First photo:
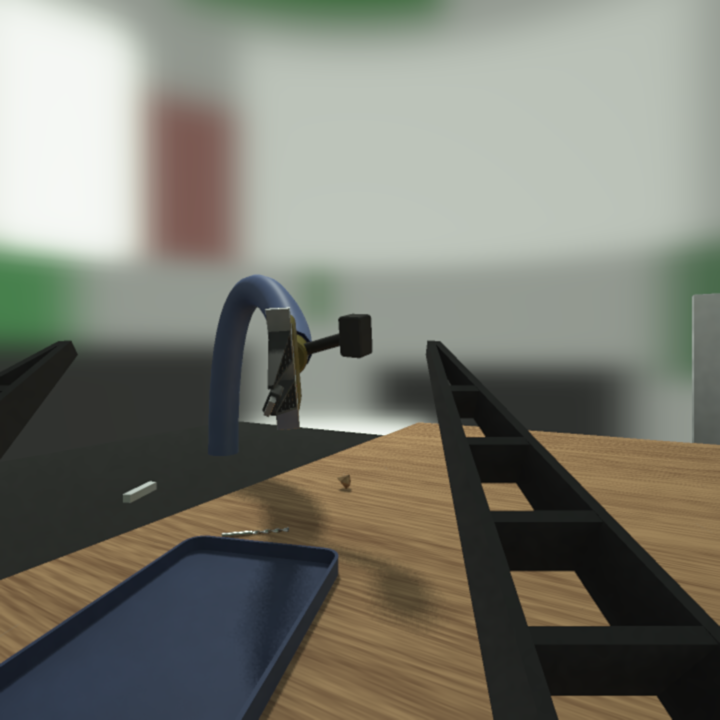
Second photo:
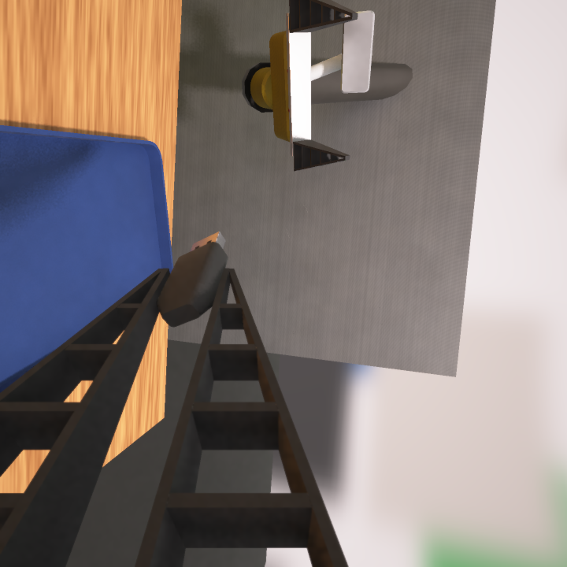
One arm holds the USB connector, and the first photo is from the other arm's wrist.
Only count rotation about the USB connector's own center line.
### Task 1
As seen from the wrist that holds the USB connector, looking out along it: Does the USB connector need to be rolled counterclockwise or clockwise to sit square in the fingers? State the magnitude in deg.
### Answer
27° clockwise
